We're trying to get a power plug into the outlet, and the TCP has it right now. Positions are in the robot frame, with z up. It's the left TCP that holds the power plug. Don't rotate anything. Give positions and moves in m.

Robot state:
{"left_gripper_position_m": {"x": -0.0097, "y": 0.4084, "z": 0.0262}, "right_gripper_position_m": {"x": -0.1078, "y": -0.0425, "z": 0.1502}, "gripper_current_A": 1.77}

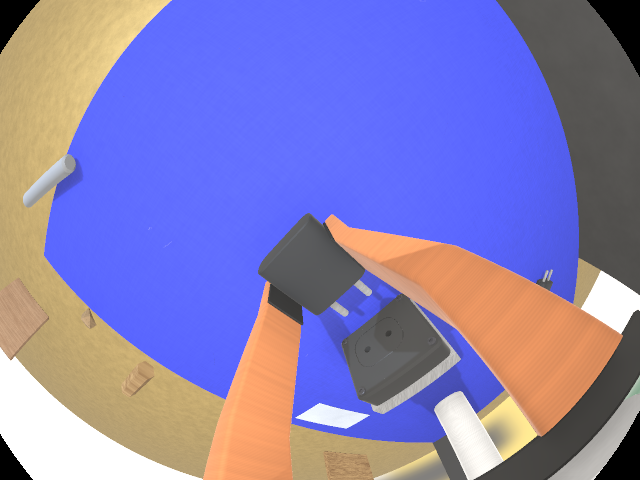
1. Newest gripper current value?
1.77 A
